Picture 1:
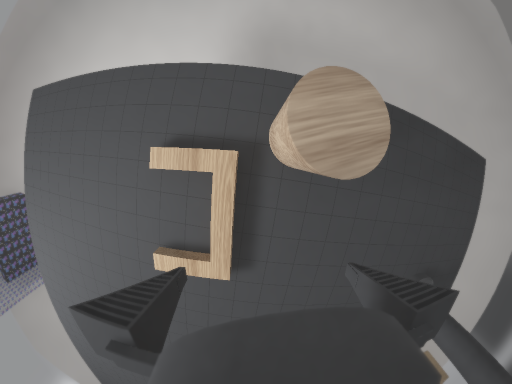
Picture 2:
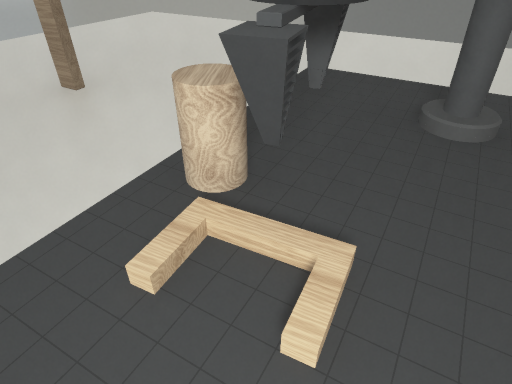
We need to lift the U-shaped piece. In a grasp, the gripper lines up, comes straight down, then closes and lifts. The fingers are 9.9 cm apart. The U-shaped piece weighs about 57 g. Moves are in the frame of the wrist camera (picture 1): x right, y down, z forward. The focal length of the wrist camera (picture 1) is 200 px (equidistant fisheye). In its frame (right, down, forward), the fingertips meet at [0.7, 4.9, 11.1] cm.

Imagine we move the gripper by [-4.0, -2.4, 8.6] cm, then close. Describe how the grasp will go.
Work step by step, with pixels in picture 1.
Open fingertips: [176, 216] and [273, 217]
Their height above the table: 0.6 cm
Way in: clear.
The fingers overlap it by 1.2 cm from their tips.
Width at the pads: 2.1 cm
Once gripped, the pads press on it about 5° from head-on.
Weight: about 57 g
Center of mass: [201, 216], 2.2 cm horizontally from the middle of where it's gripped
The pads can hold that.
Answer: It's held firmly, and lifts cleanly.
